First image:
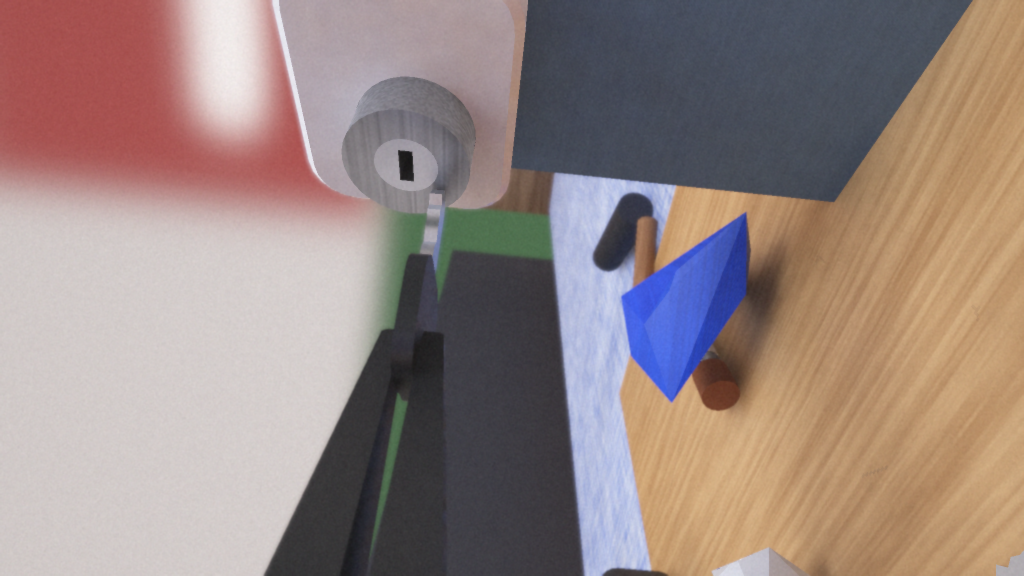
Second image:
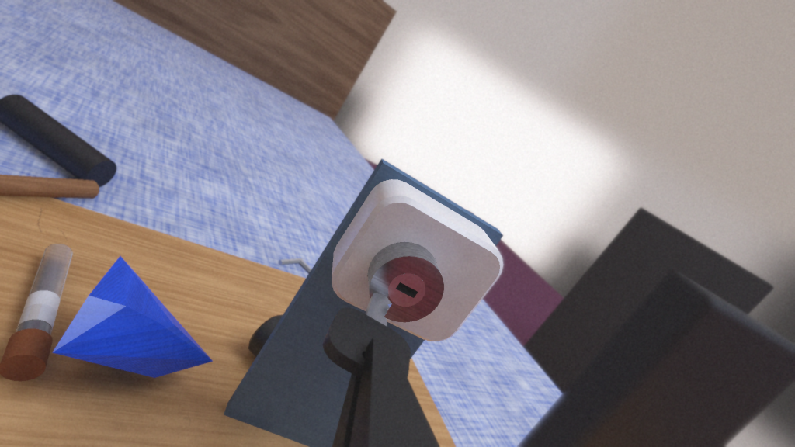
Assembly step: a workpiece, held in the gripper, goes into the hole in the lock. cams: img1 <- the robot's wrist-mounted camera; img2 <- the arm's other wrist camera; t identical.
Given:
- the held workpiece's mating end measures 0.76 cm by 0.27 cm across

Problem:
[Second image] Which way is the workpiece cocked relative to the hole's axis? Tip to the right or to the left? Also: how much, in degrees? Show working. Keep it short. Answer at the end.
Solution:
Tip at [382, 298]
30 mm back along its center line: [370, 341]
If it were straight, that would be at [388, 351]
The difference has a component of 16.4 px to the left
At about 3.39 px/mm, that's 16.4 / 3.39 = 4.8 mm
Its rear end leans asin(4.8 / 30) = 9° that way, so its tip points to the right
Answer: Right, 9°
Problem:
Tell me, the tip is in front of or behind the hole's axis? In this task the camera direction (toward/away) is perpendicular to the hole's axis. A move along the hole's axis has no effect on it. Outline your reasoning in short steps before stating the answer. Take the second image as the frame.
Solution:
The second image: tip at [382, 298], hole at [406, 290]
The first image: tip at [439, 193], hole at [406, 166]
Let g be the gap along the axis, d the offset away from the second image's camera, and s the offset to the right in the second image
s ≈ -9.3 mm
In the second image it looks 0.7 mm out along the axis: 0.51 g + 0.86 d + 0.05 s = 0.7
In the first image it looks 3.4 mm out along the axis: 0.64 g - 0.64 d - 0.42 s = 3.4
Solving: g = 0.4 mm, d = 1.1 mm
Answer: Behind
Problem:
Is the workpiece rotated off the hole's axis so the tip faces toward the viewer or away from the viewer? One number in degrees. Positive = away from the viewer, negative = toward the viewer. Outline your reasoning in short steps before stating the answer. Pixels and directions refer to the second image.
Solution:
Tip at [382, 298]
30 mm back along its center line: [370, 341]
If it were straight, that would be at [388, 351]
The difference has a component of 11.3 px toward the viewer
At about 2.79 px/mm, that's 11.3 / 2.79 = 4.1 mm
Its rear end leans asin(4.1 / 30) = 8° that way, so its tip points away from the viewer
Answer: 8
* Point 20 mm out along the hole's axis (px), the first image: [387, 231]
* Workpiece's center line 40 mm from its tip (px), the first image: [411, 363]
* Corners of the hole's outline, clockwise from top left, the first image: [397, 149], [412, 151], [414, 181], [400, 179]
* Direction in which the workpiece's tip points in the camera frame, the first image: [0.07, -0.88, 0.47]
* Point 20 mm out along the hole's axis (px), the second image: [414, 322]
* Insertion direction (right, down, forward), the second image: [-0.10, -0.37, 0.92]
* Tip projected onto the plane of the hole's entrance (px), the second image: [382, 297]
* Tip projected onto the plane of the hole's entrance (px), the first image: [439, 191]
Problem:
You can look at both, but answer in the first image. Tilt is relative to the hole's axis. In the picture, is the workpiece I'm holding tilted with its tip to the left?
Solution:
Yes
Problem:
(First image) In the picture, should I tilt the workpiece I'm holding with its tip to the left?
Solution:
No
